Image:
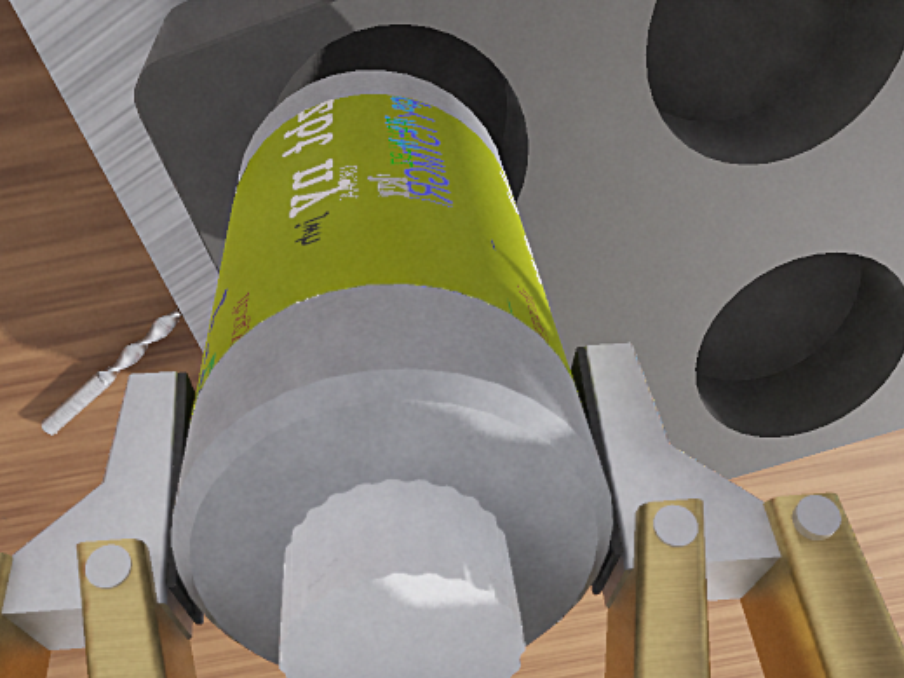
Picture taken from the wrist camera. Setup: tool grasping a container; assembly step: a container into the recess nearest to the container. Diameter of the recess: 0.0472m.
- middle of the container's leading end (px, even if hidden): (372, 200)
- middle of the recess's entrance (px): (398, 162)
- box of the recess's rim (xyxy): [265, 24, 527, 278]
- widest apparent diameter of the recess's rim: 264 px
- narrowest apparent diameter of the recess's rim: 252 px
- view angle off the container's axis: 25.4°
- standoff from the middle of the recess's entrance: 9.9 mm
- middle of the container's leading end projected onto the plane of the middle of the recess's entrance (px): (369, 177)
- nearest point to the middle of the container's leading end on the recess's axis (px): (403, 184)
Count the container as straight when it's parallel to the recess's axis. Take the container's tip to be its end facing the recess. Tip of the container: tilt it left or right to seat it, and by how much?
Left by 1.8°
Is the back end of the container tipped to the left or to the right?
left
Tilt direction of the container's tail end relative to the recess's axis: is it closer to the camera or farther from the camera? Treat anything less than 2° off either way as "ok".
ok
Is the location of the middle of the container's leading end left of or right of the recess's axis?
left
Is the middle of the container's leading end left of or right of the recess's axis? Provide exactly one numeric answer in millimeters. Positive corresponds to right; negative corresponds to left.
-5.6
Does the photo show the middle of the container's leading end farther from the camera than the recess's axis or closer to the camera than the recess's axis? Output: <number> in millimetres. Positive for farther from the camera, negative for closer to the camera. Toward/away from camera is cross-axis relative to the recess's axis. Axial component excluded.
1.9
